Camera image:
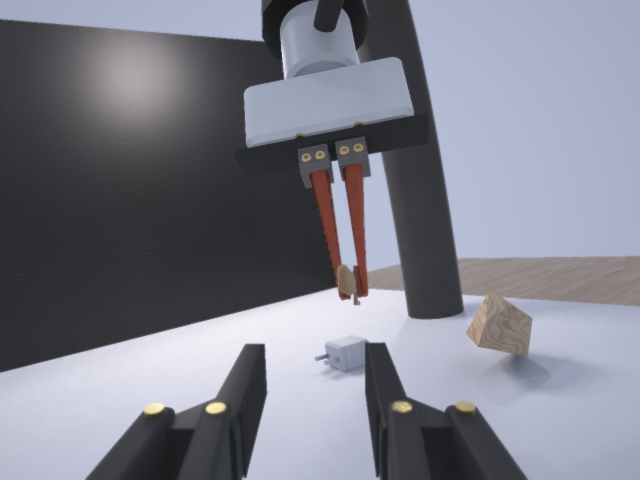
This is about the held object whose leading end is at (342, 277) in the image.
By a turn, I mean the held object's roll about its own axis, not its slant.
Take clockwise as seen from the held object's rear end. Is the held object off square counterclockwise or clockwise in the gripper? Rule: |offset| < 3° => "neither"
counterclockwise
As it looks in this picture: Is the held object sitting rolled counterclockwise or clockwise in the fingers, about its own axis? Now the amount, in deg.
clockwise, 8°
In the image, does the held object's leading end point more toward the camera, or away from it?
toward
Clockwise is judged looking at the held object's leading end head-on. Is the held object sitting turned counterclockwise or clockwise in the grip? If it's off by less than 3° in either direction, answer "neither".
clockwise
